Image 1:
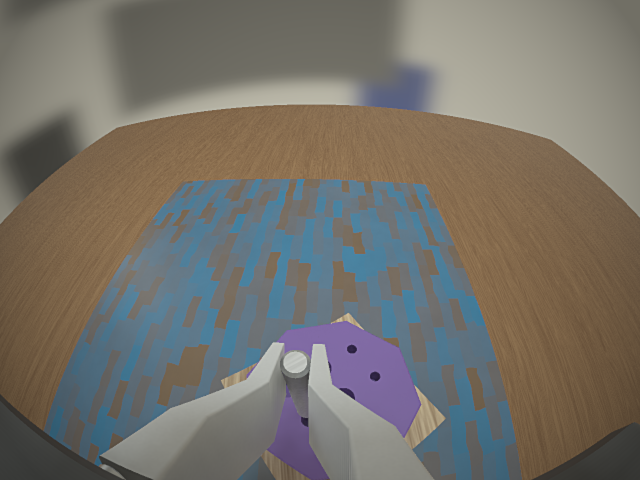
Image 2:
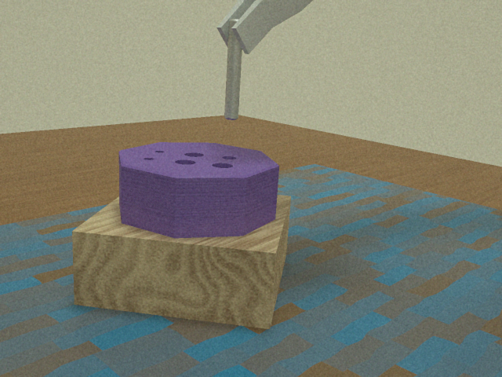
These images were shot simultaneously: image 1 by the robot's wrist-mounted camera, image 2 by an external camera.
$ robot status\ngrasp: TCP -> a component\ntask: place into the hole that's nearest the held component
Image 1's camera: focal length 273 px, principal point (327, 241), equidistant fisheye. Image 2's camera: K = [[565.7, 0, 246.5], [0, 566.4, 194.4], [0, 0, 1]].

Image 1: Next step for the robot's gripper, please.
It's lined up and straight, so guide it straight in.
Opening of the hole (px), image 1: (309, 419)
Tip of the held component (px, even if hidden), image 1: (306, 409)
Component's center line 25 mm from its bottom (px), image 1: (303, 397)
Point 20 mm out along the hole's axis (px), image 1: (307, 412)
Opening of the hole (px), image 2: (229, 157)
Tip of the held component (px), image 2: (231, 119)
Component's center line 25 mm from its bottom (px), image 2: (233, 83)
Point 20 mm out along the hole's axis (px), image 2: (230, 130)
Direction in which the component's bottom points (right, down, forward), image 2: [-0.06, 0.96, 0.27]
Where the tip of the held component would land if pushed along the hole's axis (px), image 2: (229, 157)
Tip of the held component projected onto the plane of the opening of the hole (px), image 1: (308, 419)
